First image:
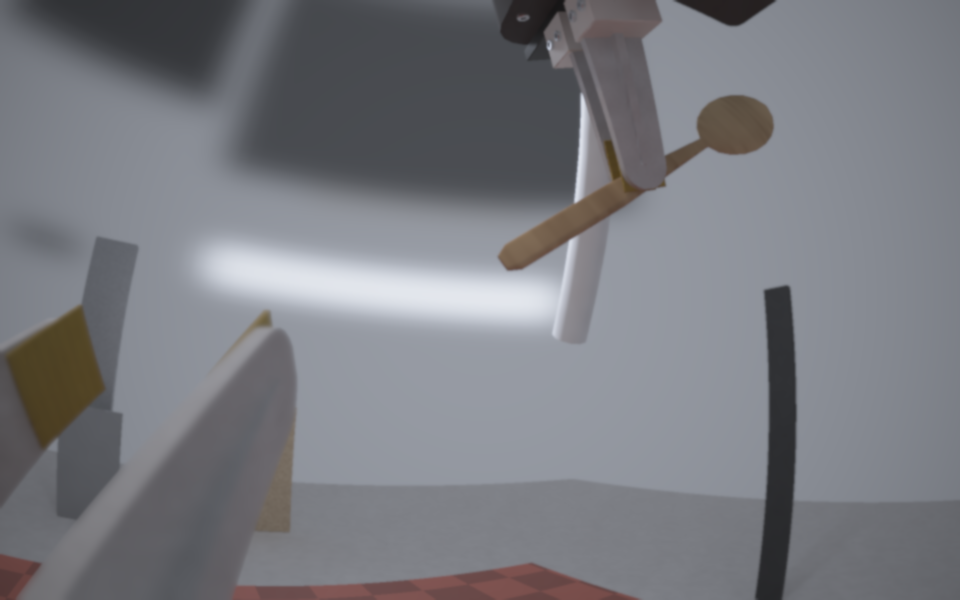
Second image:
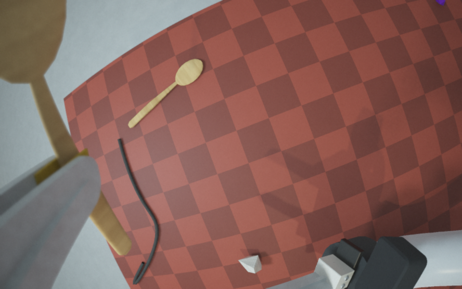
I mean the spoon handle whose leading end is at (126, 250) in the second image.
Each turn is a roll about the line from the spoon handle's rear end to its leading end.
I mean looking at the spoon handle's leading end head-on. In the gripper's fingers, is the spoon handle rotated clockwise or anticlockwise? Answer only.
anticlockwise

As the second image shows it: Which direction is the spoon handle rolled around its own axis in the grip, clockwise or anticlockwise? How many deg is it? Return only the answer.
27 degrees clockwise

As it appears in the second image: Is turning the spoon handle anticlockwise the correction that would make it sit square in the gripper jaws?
yes
